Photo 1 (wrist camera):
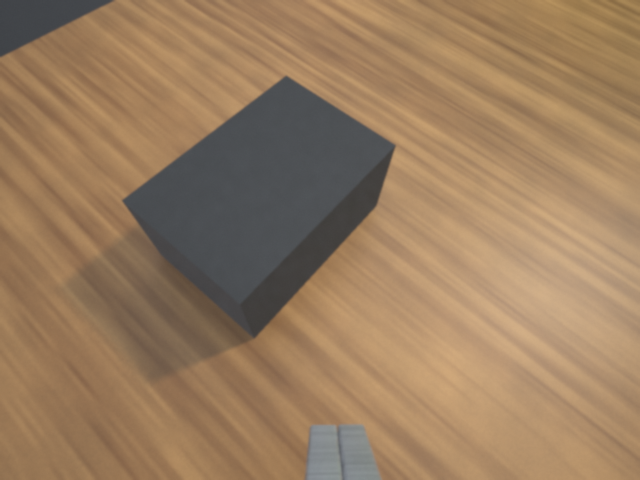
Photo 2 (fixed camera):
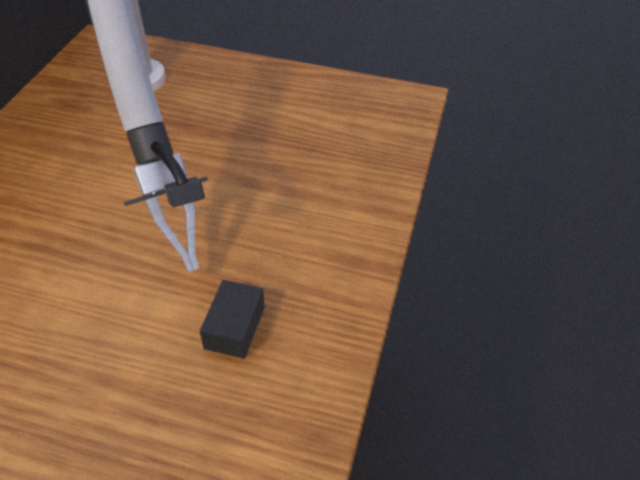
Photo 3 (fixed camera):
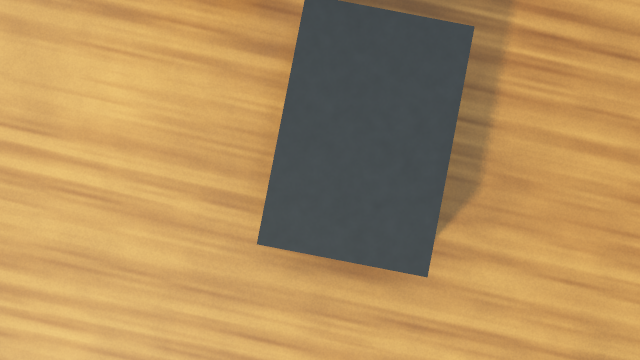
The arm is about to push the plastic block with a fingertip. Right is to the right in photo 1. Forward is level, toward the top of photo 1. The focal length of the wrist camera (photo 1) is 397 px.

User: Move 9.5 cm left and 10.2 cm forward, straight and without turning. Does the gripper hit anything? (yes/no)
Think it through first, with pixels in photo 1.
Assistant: Path of the gripper's tip: (336, 445) to (82, 142)
Height above the table: 3.6 cm to 3.6 cm
After 4.5 cm, a finger hits the plastic block at (240, 306).
Answer: yes
